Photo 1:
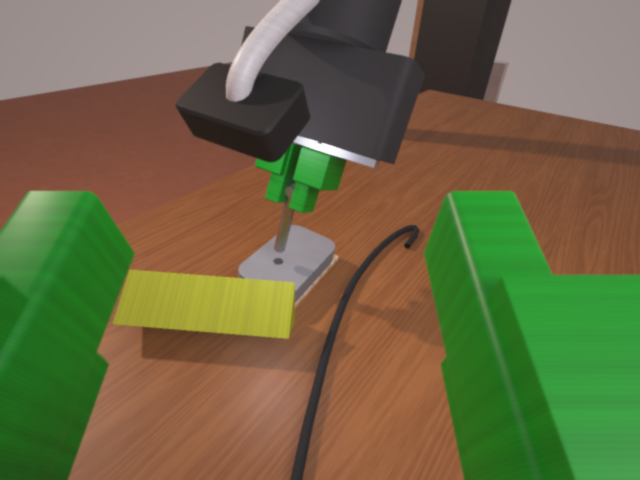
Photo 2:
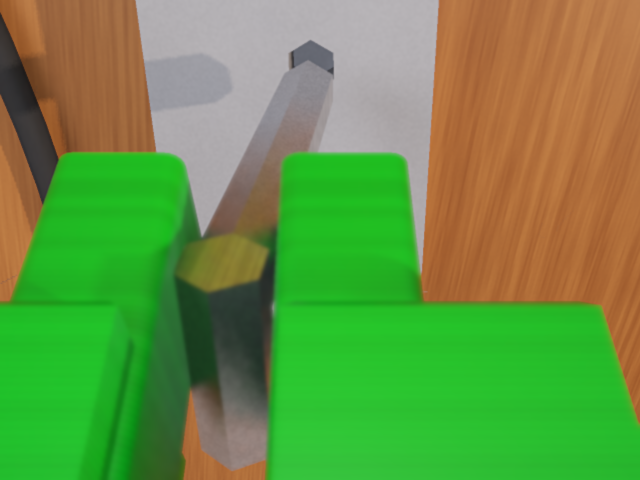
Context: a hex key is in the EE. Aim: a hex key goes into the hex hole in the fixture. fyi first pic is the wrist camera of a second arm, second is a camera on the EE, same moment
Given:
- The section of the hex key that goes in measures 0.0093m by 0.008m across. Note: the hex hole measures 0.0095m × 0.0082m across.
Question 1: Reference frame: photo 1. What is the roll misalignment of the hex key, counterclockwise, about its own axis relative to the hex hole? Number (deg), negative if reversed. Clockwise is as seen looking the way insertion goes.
-1
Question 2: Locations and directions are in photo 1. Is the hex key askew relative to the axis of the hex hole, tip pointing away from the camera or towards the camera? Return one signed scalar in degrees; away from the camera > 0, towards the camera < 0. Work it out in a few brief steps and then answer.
Tip at (279, 249)
50 mm back along its center line: (291, 198)
If it were straight, that would be at (282, 198)
The difference has a component of 1.8 px away from the camera
At about 0.71 px/mm, that's 1.8 / 0.71 = 2.5 mm
Its back end leans asin(2.5 / 50) = 3° that way, so its tip points towards the camera
Final answer: -3
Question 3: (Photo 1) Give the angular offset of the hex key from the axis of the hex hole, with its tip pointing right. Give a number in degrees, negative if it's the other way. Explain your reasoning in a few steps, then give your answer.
Tip at (279, 249)
50 mm back along its center line: (291, 198)
If it were straight, that would be at (282, 198)
The difference has a component of 9.0 px right
At about 1.34 px/mm, that's 9.0 / 1.34 = 6.7 mm
Its back end leans asin(6.7 / 50) = 8° that way, so its tip points left
Final answer: -8
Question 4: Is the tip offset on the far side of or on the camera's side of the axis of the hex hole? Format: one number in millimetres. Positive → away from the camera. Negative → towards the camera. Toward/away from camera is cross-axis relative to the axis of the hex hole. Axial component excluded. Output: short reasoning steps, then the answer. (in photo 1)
Photo 1: tip at (279, 249), hex hole at (278, 261)
Photo 2: tip at (309, 86), hex hole at (311, 66)
Let g be the gap along the axis, d the offset away from photo 1's camera, and s the offset to the right in photo 1
s ≈ 0.1 mm
In photo 1 it looks 9.4 mm out along the axis: 0.75 g + 0.67 d = 9.4
In photo 2 it looks 0.5 mm across the axis (right is positive): 0.75 d - 0.66 s = 0.5
Solving: g = 11.9 mm, d = 0.8 mm
Final answer: 0.8
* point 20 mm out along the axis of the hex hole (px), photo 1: (279, 242)
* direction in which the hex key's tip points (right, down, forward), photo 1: [-0.25, 0.80, 0.55]
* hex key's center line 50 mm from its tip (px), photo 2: (240, 260)
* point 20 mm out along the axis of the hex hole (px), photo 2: (303, 95)
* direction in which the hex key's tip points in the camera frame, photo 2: [0.13, -0.55, 0.82]
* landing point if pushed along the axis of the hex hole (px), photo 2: (313, 69)
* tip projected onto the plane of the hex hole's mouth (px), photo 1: (278, 260)
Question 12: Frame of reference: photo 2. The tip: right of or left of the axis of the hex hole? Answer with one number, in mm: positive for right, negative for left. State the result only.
0.4
